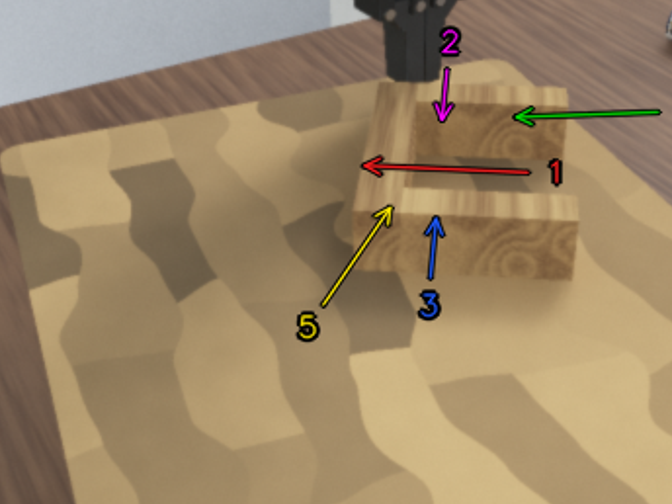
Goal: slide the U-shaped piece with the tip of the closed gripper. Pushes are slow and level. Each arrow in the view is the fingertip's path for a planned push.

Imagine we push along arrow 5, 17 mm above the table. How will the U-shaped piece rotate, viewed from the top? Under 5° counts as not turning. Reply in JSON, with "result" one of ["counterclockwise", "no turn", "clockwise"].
{"result": "no turn"}
